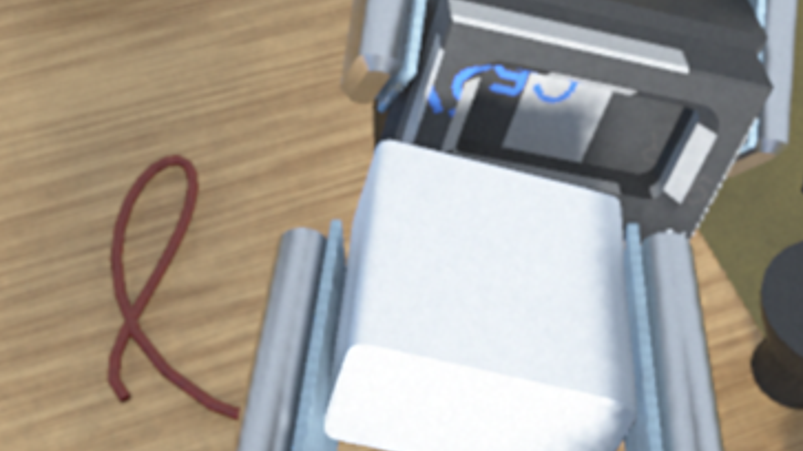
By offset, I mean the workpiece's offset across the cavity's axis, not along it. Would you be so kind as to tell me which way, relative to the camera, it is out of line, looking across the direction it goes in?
Toward the camera

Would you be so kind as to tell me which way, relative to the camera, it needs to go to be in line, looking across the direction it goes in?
Away from the camera

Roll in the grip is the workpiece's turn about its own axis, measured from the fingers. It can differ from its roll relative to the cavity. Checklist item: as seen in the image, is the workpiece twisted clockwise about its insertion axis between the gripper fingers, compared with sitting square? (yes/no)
Yes

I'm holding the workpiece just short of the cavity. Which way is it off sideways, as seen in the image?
Left.

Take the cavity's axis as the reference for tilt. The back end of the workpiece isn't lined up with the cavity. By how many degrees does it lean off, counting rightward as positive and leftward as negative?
-7°

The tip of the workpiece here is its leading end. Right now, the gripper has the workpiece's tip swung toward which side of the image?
Right
